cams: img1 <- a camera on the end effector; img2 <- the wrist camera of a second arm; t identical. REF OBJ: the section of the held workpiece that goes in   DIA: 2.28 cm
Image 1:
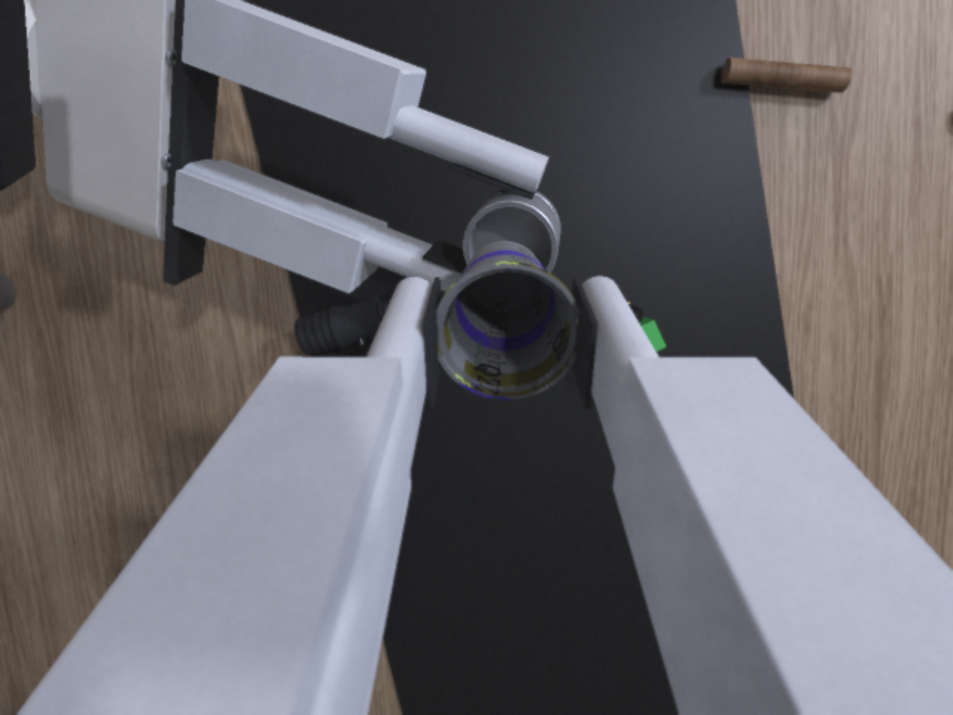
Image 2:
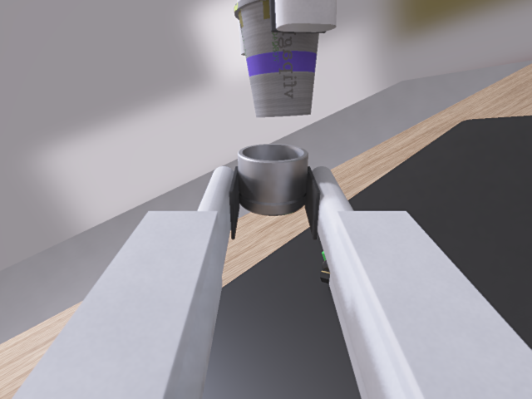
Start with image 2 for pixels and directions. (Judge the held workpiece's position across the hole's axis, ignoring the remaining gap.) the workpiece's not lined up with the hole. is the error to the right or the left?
to the right
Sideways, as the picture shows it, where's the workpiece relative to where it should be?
Too far right
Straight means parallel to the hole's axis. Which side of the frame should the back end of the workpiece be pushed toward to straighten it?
Right
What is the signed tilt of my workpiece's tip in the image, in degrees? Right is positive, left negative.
3°
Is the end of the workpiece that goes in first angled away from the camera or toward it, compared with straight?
toward
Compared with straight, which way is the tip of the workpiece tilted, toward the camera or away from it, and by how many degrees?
Toward the camera, 8°
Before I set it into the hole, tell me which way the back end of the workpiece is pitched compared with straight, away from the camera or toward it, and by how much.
Away from the camera by 8°
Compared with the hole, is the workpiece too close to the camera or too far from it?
Too far
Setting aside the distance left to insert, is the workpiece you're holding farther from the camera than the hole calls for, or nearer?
Farther
